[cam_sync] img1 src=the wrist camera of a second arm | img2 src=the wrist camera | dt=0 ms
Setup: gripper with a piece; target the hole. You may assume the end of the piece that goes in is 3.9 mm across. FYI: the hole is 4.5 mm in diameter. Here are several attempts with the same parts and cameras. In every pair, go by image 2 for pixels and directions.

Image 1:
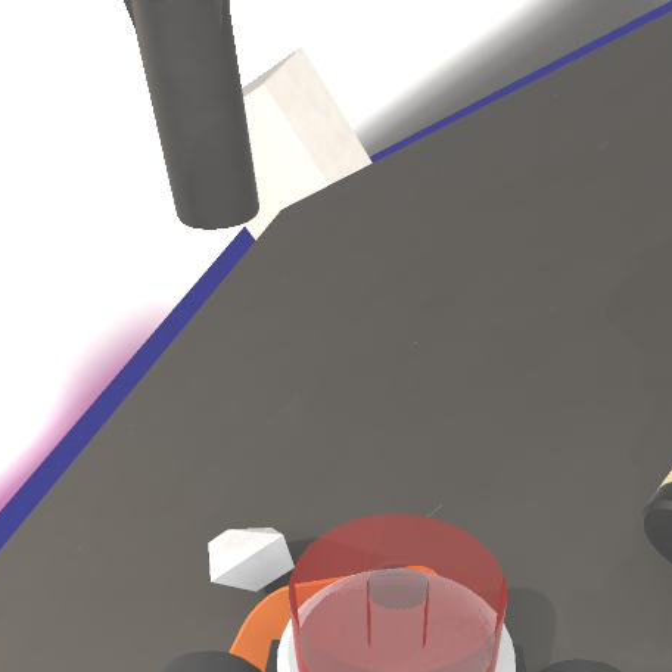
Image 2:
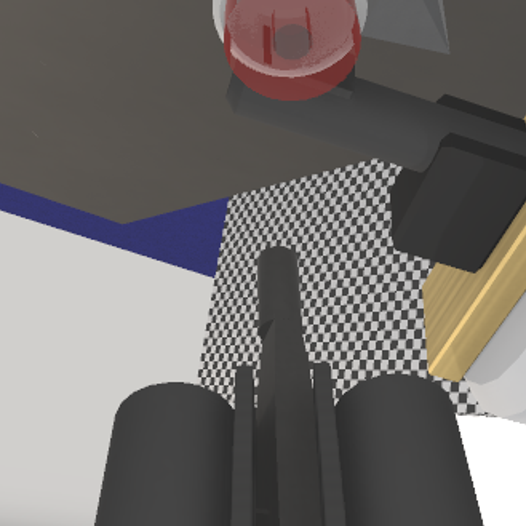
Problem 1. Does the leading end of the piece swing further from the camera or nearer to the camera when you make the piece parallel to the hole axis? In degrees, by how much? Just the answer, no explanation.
further, 3°
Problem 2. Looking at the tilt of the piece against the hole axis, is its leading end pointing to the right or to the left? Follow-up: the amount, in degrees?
0°
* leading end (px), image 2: (277, 259)
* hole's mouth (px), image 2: (292, 42)
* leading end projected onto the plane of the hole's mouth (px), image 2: (272, 107)

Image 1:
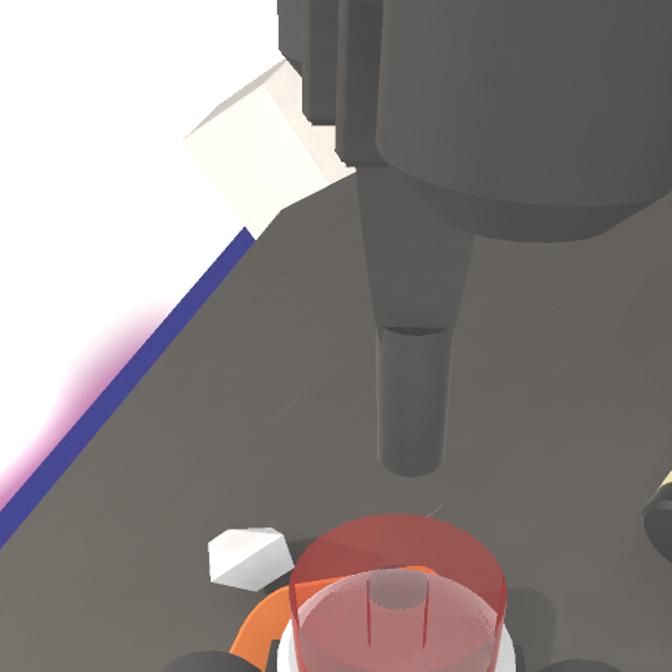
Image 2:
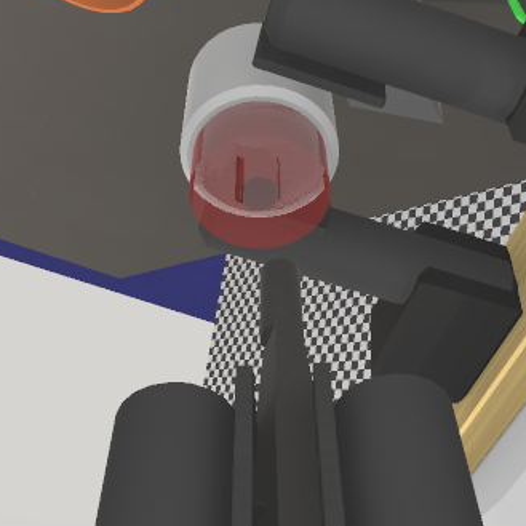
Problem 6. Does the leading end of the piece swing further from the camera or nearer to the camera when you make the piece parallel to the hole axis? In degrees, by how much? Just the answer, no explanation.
0°
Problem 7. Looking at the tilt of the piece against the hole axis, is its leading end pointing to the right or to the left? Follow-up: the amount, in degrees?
0°
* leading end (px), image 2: (279, 272)
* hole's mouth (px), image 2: (260, 194)
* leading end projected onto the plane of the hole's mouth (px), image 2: (277, 194)

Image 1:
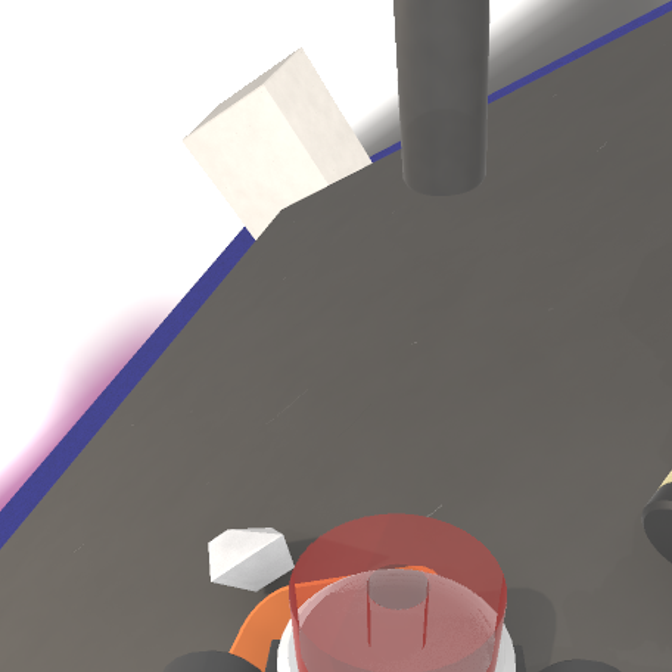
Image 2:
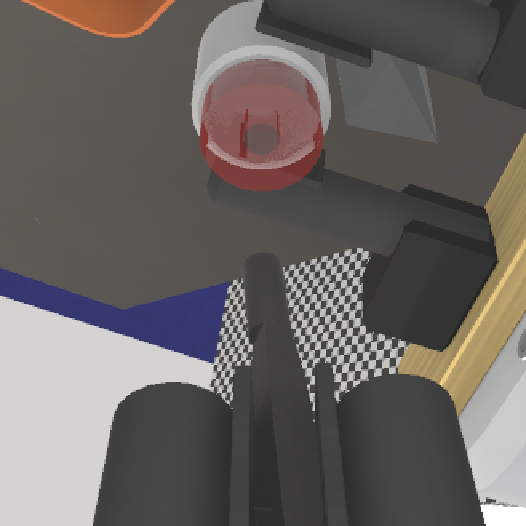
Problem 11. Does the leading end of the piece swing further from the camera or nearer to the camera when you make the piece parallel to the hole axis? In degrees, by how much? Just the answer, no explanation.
further, 6°
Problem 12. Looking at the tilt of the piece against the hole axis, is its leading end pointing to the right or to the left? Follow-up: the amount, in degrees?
left, 4°
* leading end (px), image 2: (262, 266)
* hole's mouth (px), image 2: (261, 139)
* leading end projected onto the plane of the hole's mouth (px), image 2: (261, 126)

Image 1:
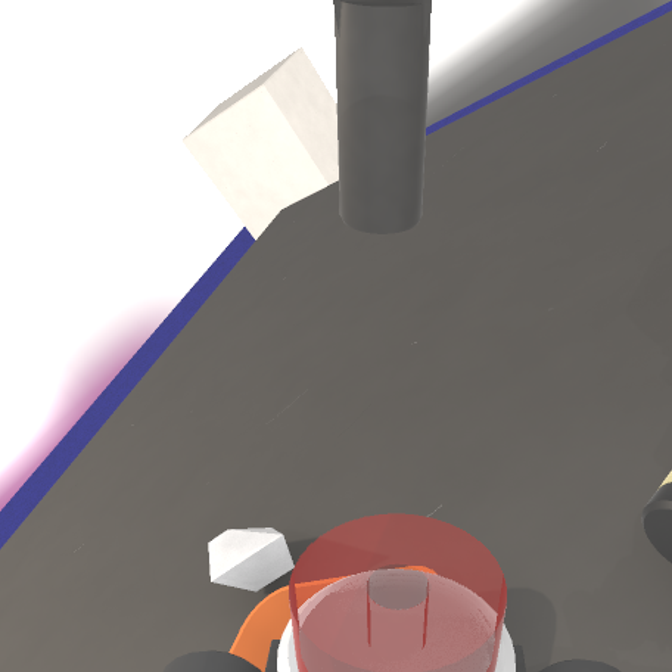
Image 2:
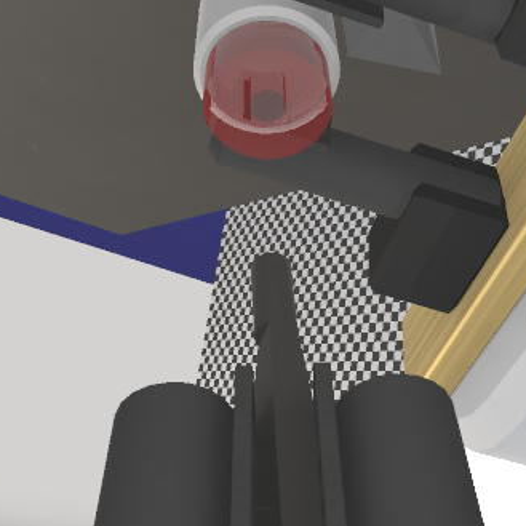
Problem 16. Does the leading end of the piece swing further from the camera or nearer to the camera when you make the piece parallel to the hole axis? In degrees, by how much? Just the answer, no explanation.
0°
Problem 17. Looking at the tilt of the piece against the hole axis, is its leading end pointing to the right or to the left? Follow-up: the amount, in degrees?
left, 2°
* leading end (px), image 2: (270, 266)
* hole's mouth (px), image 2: (267, 106)
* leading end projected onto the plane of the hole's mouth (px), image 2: (267, 115)

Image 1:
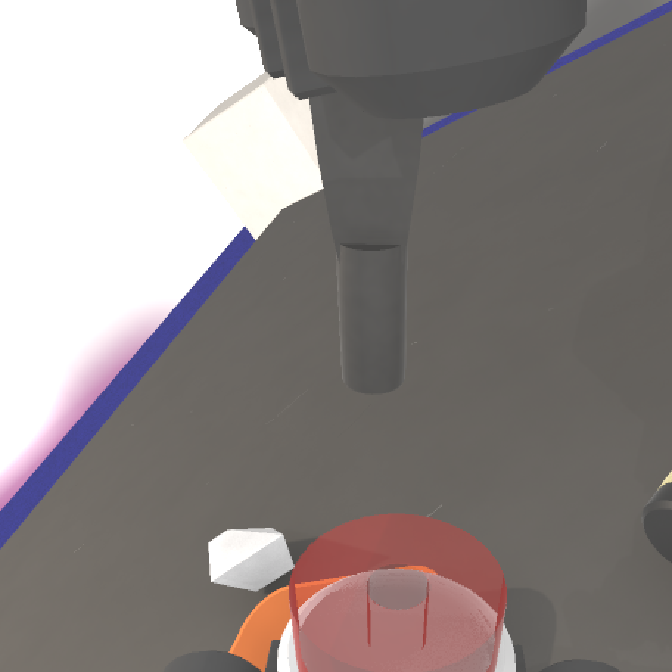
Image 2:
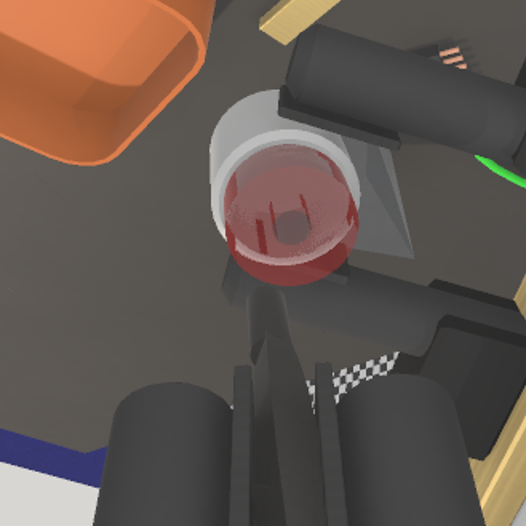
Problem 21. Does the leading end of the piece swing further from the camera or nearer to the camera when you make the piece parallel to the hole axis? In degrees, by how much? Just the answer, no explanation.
0°
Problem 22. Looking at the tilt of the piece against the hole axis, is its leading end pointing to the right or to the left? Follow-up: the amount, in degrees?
0°
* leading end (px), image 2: (265, 301)
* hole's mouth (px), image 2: (292, 228)
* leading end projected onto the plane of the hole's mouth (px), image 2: (256, 234)
